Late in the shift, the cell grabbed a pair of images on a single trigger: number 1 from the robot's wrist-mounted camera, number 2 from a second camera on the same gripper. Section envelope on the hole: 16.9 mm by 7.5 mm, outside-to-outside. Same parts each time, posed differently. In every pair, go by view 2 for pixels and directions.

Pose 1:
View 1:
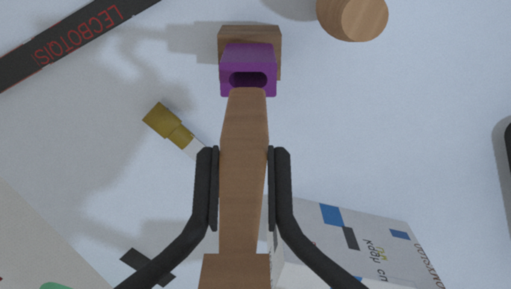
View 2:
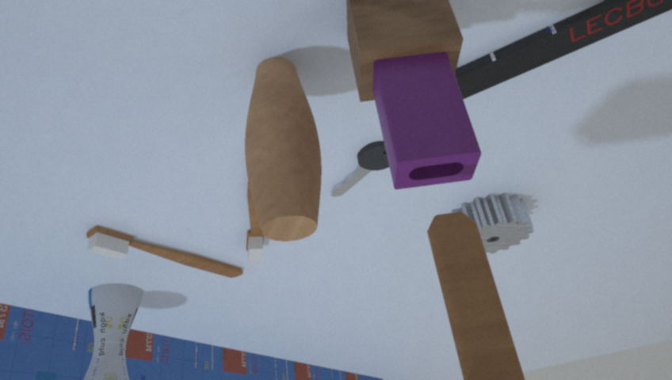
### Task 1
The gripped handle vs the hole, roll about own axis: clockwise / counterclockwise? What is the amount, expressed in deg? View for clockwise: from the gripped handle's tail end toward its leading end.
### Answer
0.0 degrees
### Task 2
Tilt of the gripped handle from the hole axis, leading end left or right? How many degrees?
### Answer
0.0 degrees
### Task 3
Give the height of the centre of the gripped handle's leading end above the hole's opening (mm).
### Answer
15.2 mm

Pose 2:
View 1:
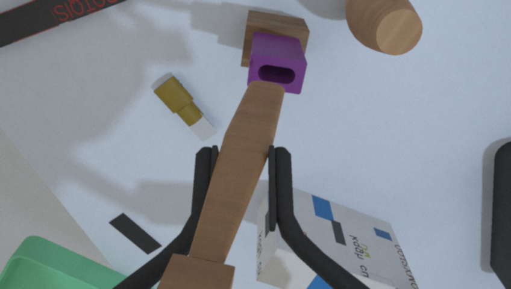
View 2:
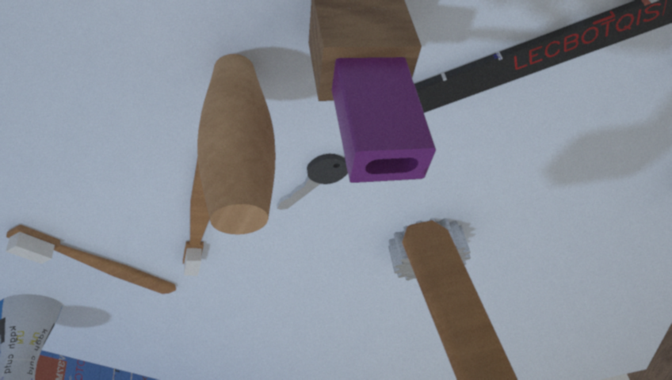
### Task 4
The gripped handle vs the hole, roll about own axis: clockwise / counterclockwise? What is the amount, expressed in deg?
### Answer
Counterclockwise, 1.2 degrees
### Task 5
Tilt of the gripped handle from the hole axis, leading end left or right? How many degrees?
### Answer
Left, 7.0 degrees
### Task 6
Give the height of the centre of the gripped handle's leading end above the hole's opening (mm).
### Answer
20.5 mm

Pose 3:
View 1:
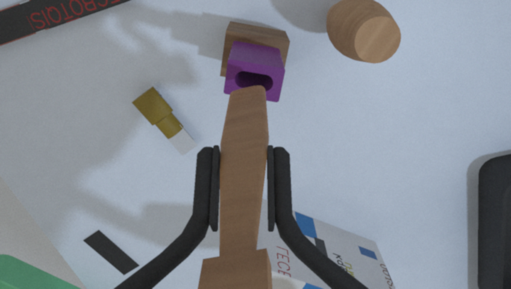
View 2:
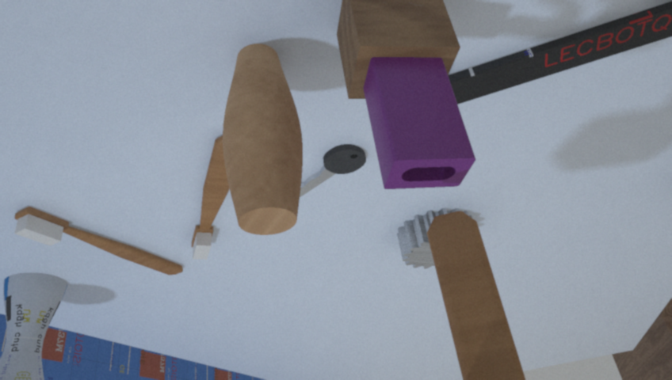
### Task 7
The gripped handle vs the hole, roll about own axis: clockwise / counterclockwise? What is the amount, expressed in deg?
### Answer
Counterclockwise, 22.2 degrees
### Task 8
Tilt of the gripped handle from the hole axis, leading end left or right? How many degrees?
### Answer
0.0 degrees
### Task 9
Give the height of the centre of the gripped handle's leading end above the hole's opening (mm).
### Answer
14.4 mm

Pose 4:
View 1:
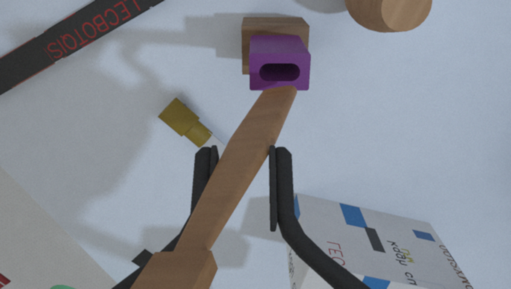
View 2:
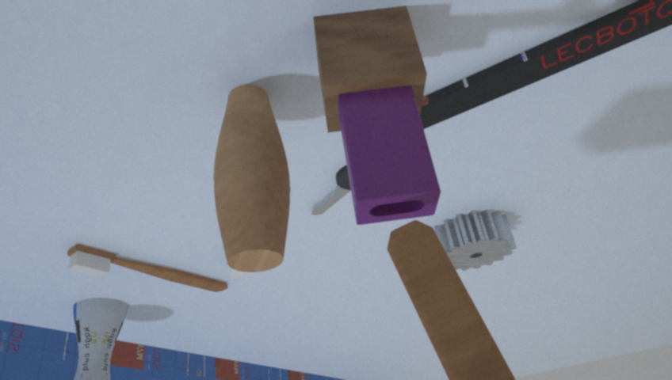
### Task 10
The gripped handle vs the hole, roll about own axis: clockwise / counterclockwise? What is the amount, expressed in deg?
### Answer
Counterclockwise, 14.0 degrees
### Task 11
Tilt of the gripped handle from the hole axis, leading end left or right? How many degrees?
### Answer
Left, 13.4 degrees
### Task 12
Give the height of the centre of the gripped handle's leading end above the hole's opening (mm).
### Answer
8.8 mm

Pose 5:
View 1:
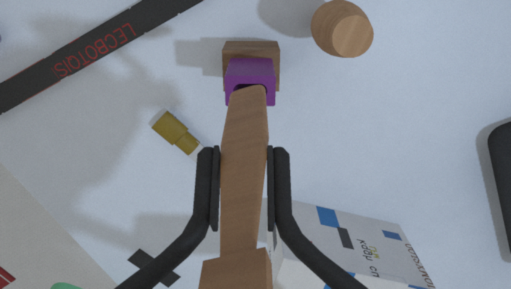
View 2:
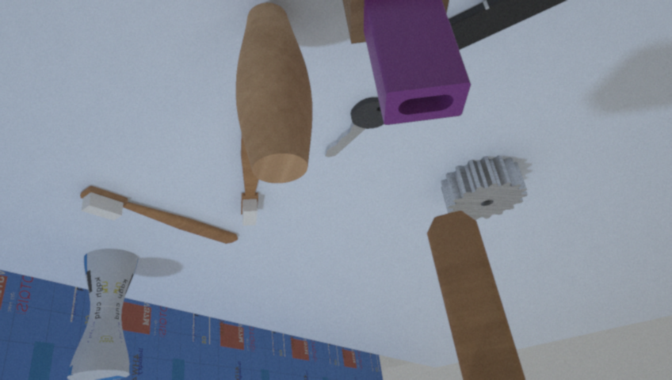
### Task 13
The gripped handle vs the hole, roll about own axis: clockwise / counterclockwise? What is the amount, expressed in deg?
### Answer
Counterclockwise, 16.1 degrees
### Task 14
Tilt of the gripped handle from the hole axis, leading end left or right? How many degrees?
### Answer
Left, 0.4 degrees
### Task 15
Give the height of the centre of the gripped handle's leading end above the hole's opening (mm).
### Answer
32.8 mm

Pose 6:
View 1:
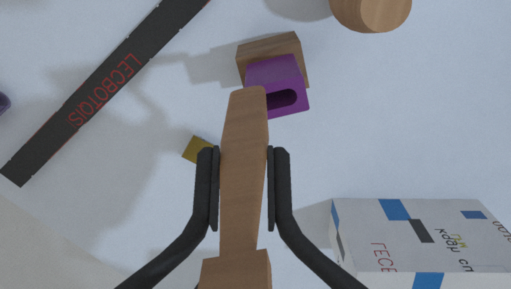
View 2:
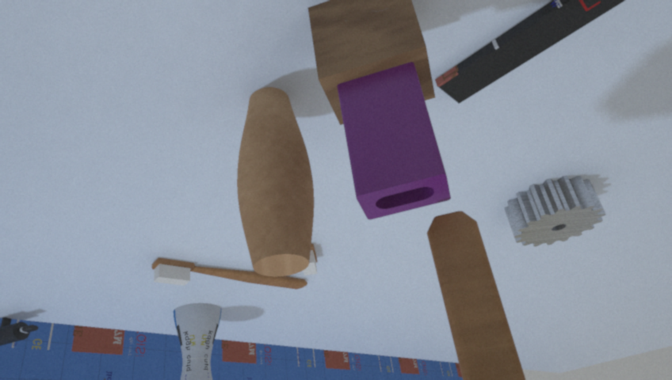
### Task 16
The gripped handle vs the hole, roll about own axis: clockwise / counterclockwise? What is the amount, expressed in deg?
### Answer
Clockwise, 2.0 degrees
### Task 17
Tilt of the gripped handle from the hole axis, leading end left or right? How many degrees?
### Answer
0.0 degrees
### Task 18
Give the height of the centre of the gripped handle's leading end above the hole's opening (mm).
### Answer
4.5 mm
